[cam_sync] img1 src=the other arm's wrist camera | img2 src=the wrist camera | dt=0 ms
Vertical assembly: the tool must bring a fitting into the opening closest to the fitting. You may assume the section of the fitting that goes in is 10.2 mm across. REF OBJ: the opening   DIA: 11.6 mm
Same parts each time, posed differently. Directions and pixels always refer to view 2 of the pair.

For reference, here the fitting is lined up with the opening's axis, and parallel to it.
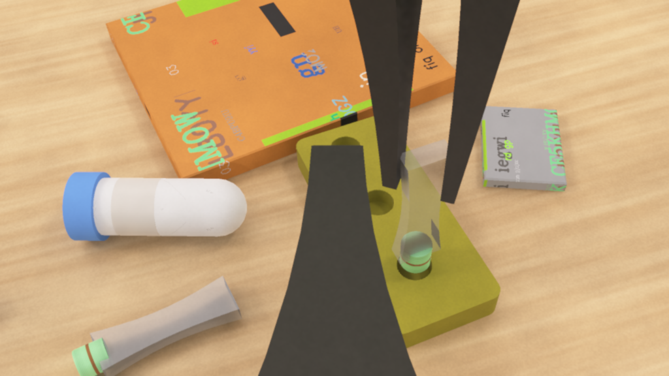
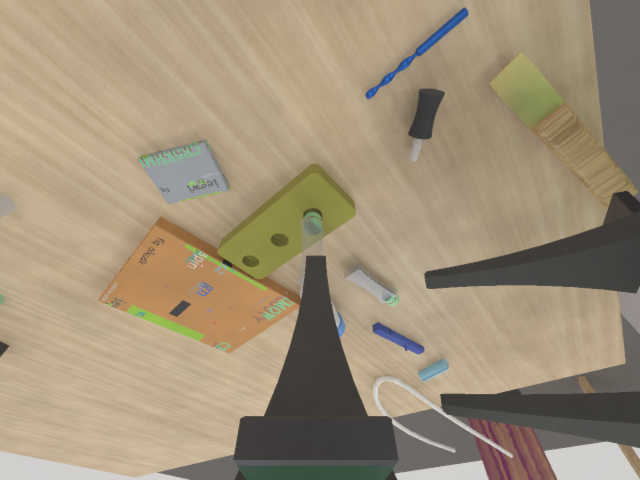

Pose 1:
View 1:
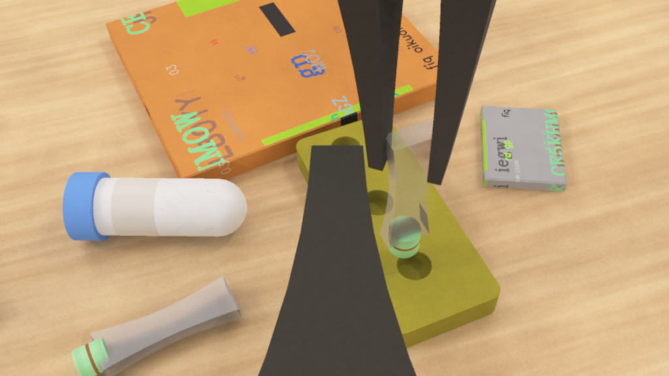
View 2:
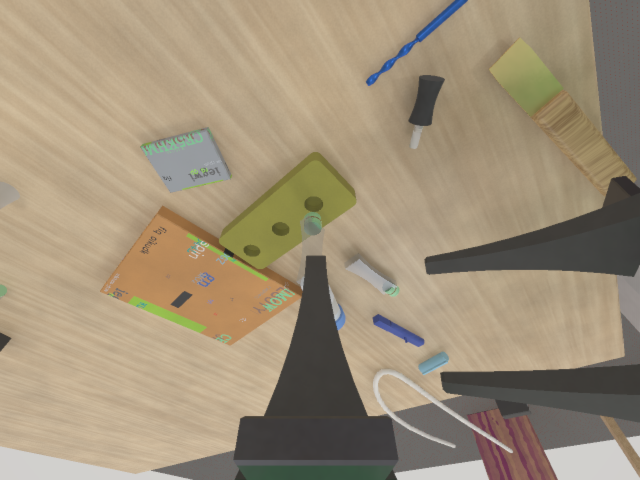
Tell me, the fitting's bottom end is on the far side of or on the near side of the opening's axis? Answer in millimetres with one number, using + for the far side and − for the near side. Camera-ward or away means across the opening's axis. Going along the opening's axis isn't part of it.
+4
